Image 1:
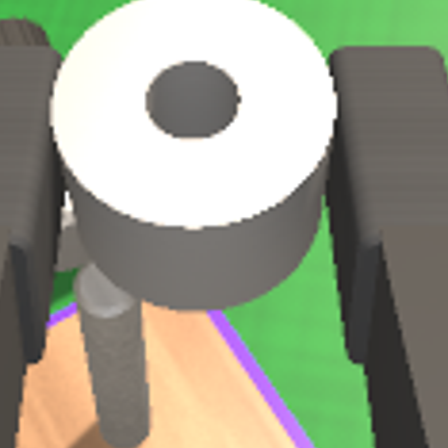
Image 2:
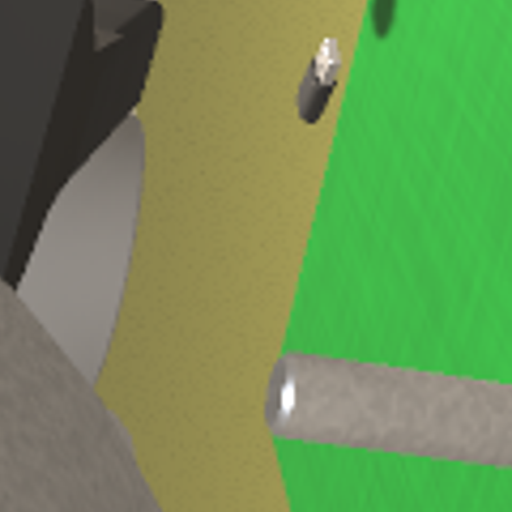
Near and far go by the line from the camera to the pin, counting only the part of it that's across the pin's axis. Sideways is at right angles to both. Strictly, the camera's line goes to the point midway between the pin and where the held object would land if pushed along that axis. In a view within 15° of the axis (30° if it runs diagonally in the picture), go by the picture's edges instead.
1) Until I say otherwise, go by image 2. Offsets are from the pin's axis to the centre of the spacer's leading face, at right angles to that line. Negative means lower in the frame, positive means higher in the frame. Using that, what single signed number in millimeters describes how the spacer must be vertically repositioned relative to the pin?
-8.9 mm
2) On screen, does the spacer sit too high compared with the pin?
Yes
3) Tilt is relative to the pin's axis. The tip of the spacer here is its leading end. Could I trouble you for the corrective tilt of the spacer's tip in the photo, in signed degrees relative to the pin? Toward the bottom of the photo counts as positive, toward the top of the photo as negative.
+2°
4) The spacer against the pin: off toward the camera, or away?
toward the camera
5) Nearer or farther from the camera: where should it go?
farther
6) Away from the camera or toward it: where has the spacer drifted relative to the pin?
Toward it
